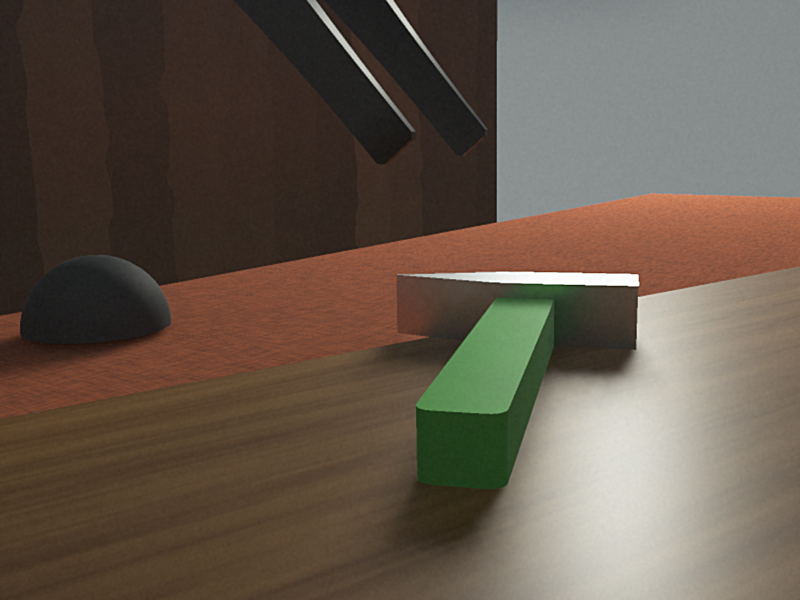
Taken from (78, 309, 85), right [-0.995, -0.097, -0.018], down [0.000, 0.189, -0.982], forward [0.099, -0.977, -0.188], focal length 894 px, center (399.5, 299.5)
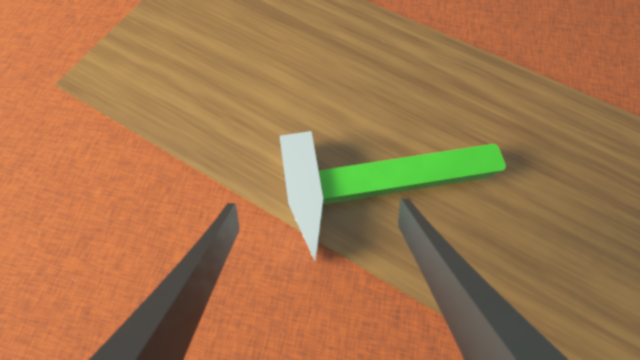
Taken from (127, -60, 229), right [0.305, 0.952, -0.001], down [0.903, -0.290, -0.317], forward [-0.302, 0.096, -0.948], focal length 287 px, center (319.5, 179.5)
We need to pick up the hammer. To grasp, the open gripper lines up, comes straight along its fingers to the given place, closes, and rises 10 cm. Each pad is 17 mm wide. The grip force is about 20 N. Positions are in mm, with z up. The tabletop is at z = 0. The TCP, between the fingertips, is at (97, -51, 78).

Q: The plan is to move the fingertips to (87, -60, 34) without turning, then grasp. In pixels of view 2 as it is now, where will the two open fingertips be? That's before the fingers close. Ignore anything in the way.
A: (239, 218) and (364, 215)

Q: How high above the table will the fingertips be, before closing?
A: 34 mm

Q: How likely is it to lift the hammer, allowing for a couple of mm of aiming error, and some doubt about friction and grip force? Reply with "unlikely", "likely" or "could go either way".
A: unlikely

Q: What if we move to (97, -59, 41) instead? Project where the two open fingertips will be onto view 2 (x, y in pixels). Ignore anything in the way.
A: (241, 231) and (372, 227)

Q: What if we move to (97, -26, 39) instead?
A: (290, 216) and (418, 212)

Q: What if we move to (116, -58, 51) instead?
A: (245, 258) and (388, 254)

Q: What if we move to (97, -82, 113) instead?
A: (140, 222) and (351, 216)
